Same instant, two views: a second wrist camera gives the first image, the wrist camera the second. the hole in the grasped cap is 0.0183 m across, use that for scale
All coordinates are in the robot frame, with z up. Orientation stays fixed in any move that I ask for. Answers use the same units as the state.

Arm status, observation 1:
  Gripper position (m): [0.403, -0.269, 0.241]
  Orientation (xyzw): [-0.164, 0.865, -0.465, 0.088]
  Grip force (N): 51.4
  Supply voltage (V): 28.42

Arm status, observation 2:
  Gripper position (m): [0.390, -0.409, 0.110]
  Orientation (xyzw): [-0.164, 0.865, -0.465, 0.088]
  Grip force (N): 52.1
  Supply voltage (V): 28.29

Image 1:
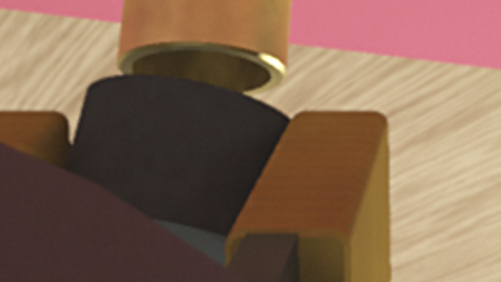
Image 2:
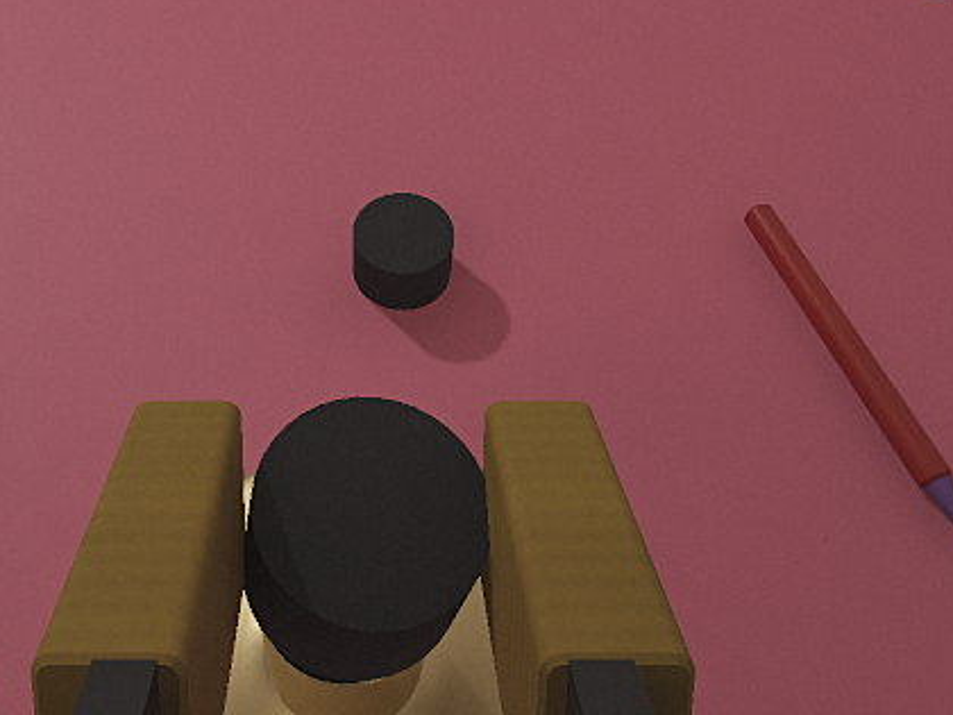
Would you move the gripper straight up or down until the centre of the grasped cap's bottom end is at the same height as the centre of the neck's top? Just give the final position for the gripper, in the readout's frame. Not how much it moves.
[0.390, -0.409, 0.106]

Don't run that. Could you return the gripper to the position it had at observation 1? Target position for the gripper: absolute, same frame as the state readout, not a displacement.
[0.403, -0.269, 0.241]

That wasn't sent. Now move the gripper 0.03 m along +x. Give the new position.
[0.420, -0.409, 0.110]
